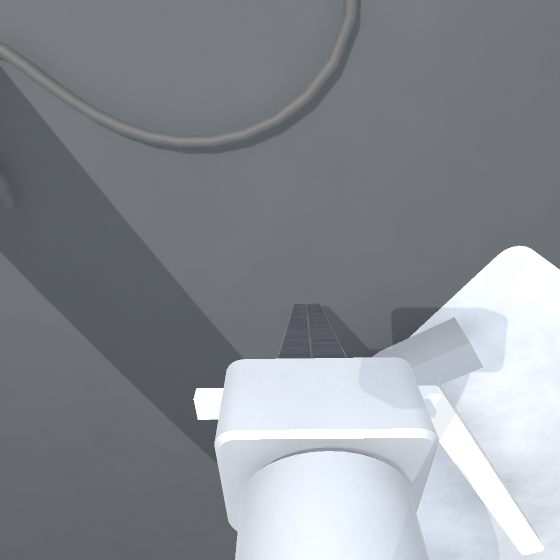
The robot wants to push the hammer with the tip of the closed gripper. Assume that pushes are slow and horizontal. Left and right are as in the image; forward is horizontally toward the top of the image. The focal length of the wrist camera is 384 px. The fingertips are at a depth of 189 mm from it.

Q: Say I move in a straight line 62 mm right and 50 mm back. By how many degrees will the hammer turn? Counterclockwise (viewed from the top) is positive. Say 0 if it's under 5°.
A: 0

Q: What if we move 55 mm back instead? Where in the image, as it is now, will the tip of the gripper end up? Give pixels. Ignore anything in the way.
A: [303, 385]

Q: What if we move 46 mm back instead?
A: [303, 374]

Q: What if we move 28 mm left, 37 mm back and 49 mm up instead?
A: [246, 441]

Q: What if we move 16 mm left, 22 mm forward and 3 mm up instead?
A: [273, 271]
